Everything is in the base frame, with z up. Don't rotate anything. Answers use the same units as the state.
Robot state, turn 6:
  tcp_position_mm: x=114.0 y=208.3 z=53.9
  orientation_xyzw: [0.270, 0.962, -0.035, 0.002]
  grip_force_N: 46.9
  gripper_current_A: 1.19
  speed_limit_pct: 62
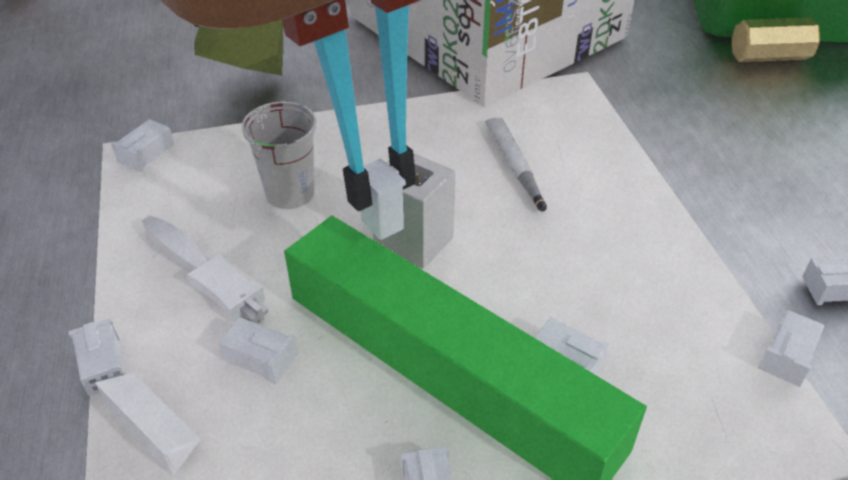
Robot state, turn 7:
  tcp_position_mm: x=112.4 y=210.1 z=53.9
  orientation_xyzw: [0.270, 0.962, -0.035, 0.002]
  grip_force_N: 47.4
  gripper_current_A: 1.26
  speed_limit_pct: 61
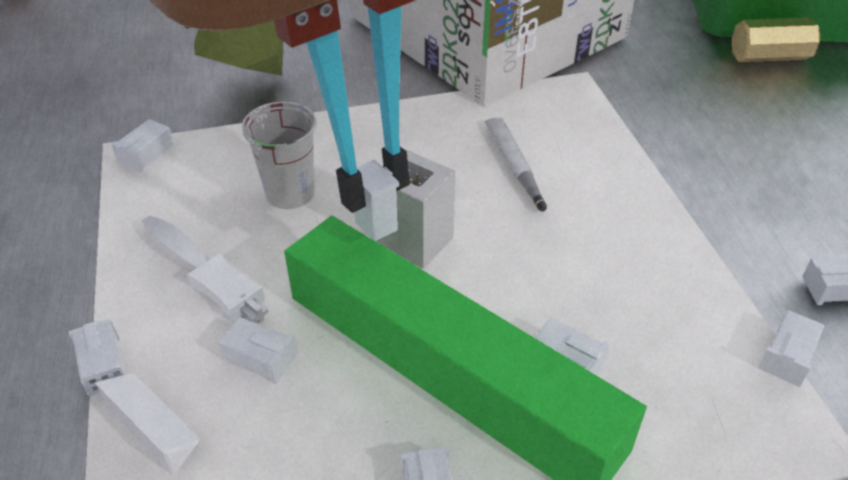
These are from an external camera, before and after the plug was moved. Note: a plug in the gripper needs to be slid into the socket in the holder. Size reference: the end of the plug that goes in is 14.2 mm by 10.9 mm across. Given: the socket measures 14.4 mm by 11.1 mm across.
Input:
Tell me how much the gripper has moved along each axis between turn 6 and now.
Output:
x=-1.6 y=1.8 z=0.0
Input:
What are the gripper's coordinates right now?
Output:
x=112.4 y=210.1 z=53.9
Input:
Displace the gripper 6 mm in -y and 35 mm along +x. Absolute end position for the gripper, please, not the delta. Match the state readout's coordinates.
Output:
x=147.4 y=204.1 z=53.9
